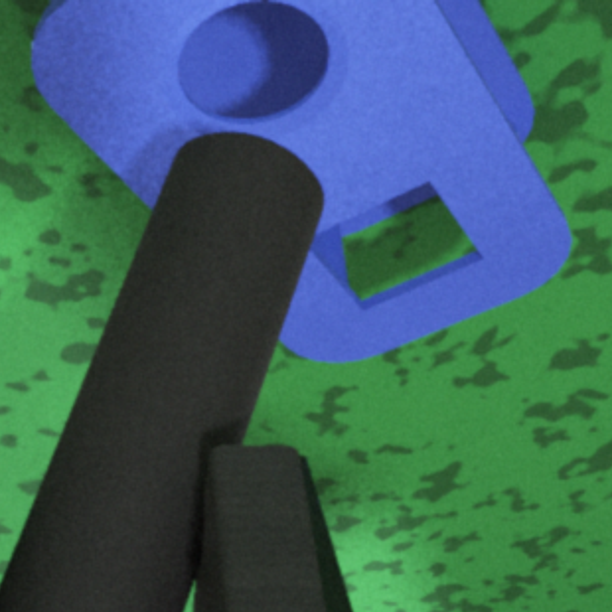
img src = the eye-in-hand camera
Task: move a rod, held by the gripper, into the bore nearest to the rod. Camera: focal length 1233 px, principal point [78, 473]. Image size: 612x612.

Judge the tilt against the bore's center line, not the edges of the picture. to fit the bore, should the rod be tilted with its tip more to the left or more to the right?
left
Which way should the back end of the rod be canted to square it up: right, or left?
It should be canted right.
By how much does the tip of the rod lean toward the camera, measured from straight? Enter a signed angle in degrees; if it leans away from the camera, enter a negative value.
6°
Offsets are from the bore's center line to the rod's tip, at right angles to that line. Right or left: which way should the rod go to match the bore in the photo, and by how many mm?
Right, 1 mm
